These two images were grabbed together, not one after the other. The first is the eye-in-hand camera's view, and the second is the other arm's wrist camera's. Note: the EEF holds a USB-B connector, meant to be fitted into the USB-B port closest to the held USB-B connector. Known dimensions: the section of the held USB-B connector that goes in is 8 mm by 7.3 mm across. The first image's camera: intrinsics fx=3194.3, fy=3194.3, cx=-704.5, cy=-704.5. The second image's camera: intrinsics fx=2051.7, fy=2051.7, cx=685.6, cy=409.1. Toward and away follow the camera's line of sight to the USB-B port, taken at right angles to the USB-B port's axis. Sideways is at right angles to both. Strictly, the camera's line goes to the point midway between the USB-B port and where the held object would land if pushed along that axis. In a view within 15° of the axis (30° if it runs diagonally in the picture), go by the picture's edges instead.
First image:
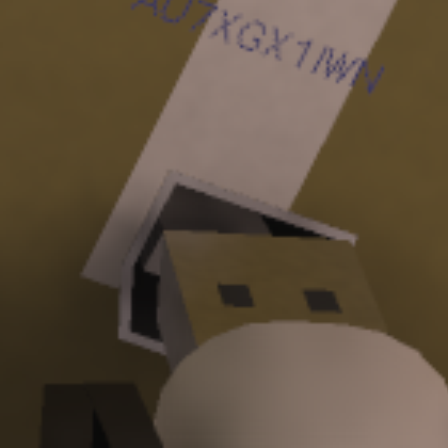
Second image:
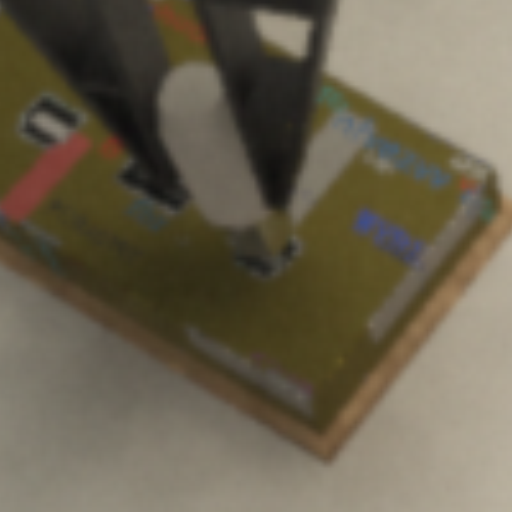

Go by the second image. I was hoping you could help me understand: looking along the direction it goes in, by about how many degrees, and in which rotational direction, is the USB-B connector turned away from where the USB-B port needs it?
21° counterclockwise
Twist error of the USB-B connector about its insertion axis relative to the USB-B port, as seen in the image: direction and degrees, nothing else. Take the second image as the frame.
counterclockwise 21°
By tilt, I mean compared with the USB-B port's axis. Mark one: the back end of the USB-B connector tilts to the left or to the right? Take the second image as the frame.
left
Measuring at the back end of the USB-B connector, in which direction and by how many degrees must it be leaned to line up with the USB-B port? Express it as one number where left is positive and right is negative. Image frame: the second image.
-4°
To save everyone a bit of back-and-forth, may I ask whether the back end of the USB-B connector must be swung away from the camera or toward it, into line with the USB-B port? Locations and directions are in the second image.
Toward
